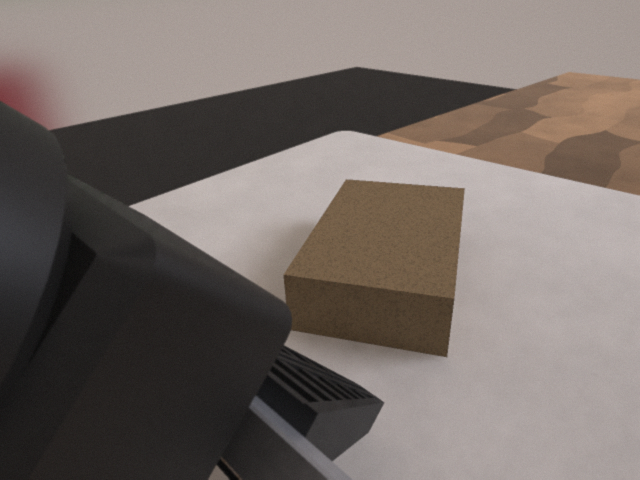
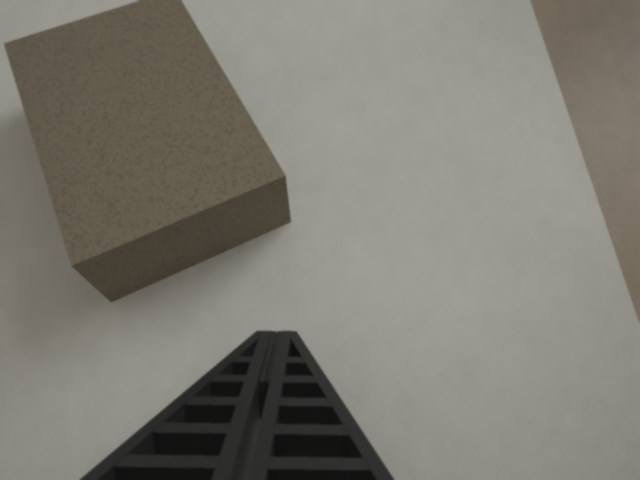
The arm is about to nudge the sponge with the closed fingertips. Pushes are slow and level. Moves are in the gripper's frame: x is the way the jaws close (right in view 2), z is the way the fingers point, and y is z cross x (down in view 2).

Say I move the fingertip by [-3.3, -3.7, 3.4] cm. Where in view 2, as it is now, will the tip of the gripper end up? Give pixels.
[193, 207]

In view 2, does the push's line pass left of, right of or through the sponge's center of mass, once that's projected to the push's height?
Through it

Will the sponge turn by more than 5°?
No
